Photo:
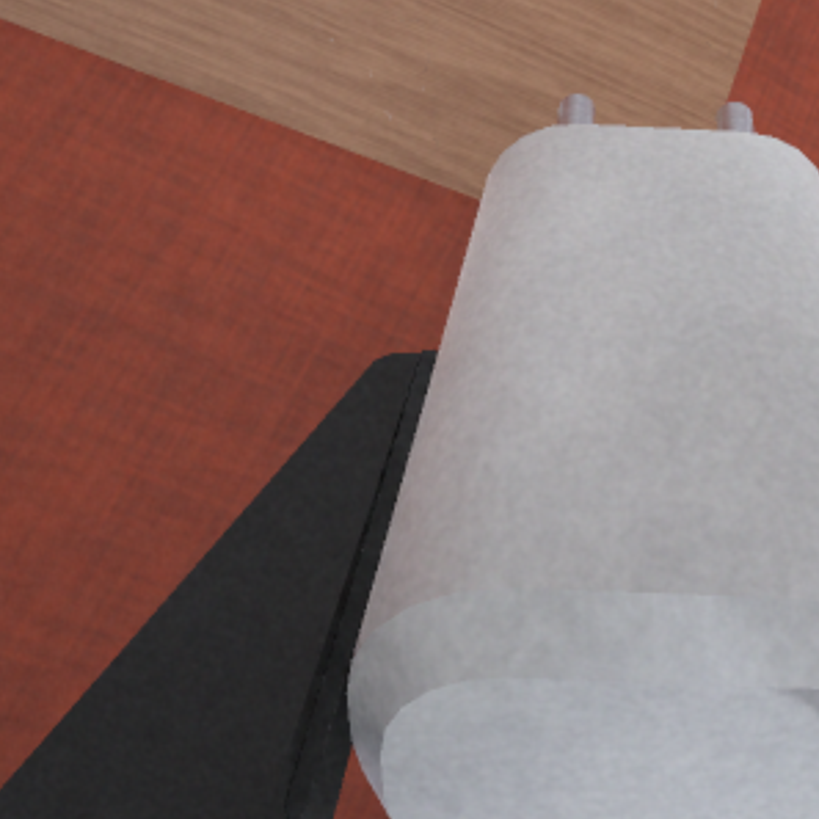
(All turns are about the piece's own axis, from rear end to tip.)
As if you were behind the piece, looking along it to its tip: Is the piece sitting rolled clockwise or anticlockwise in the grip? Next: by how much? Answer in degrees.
3 degrees clockwise

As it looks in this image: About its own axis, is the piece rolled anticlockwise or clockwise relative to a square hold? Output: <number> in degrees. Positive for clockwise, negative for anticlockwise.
3

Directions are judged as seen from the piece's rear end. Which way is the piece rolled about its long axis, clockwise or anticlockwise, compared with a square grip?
Clockwise
